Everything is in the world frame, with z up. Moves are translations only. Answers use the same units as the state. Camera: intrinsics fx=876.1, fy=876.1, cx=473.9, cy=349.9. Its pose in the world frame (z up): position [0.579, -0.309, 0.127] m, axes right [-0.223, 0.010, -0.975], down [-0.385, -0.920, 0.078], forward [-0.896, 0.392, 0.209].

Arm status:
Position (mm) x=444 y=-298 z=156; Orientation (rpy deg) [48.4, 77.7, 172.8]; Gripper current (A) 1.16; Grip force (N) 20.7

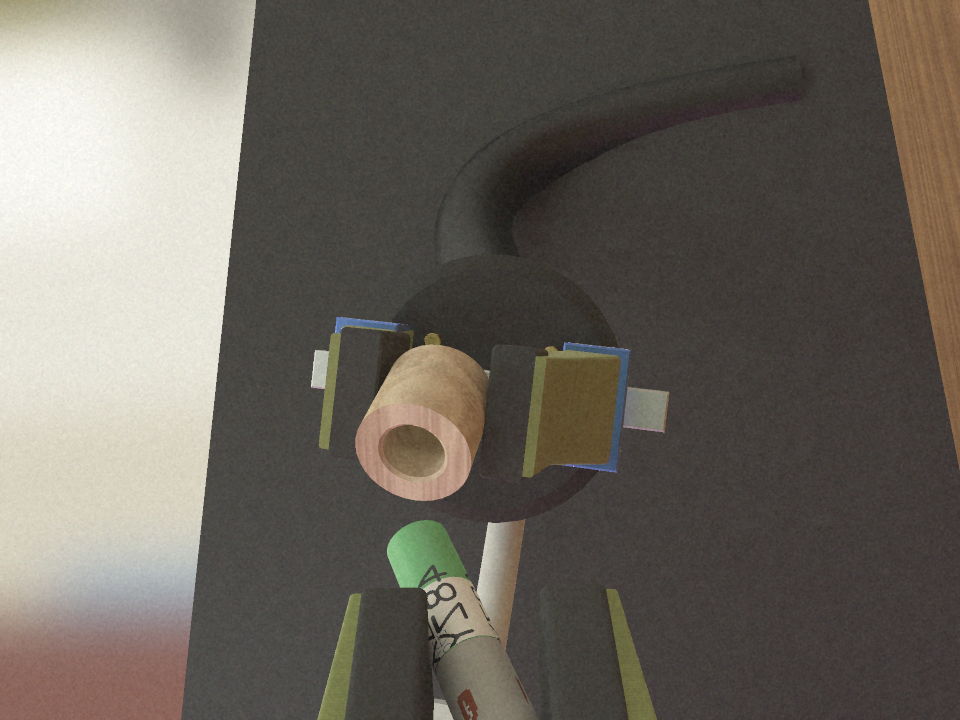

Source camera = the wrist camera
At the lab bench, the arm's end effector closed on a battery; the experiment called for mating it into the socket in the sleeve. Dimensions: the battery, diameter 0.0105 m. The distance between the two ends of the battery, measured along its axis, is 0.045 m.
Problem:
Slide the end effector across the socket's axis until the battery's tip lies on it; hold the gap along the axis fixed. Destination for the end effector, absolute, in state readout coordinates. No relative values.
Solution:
x=445 y=-297 z=163
